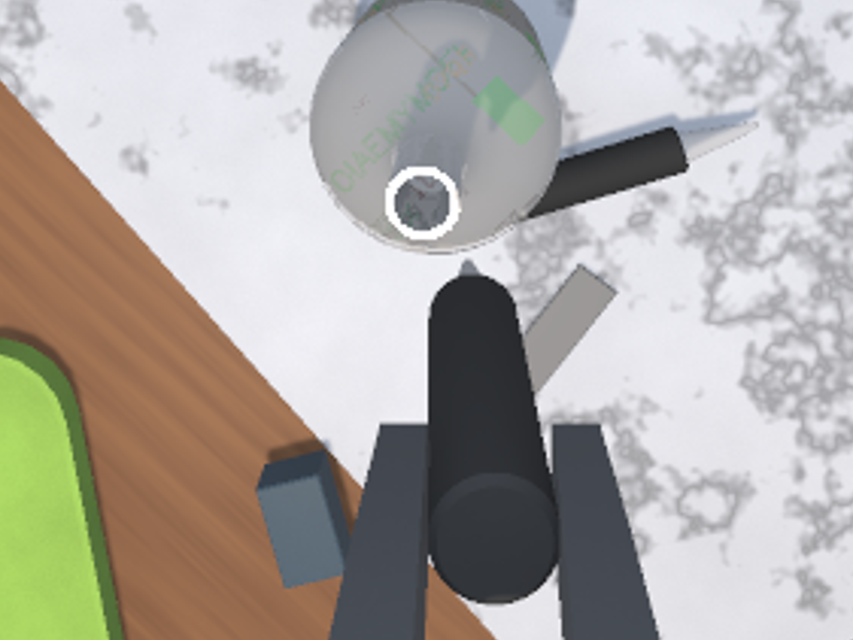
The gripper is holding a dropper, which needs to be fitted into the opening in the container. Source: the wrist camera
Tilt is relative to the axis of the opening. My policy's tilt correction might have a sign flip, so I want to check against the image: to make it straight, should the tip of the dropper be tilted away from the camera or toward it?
The tip should be tilted toward the camera.

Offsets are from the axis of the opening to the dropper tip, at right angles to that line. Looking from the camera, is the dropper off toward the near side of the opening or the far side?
Far side

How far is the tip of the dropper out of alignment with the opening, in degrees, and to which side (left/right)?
2 degrees, left

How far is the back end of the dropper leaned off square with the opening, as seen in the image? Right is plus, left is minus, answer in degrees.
2°

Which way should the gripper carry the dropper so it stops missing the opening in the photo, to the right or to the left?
It should carry it to the left.

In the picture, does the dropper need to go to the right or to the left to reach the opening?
It needs to go to the left.
